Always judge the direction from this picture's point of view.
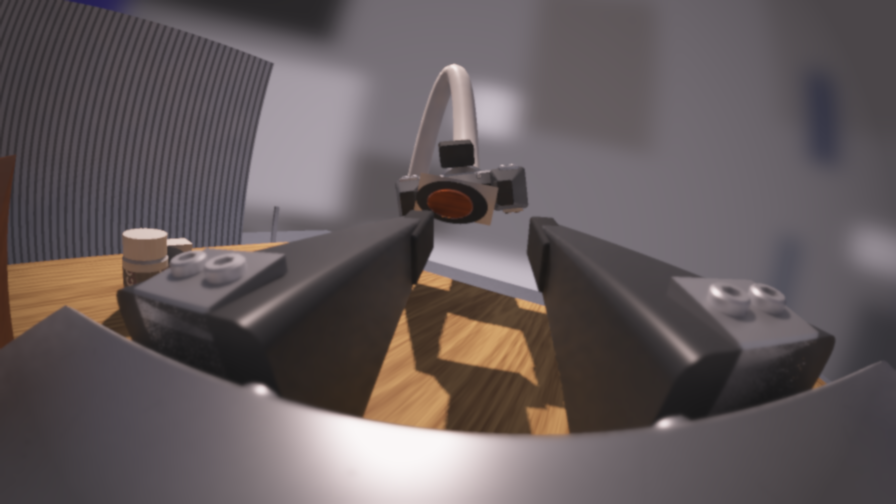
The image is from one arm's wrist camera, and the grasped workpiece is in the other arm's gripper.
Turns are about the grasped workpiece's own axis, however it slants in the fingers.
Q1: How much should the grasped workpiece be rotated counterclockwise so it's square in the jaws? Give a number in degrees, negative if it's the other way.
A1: +18

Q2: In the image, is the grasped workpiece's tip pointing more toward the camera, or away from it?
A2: Toward

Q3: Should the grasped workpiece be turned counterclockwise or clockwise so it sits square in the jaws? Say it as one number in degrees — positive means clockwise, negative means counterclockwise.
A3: -18
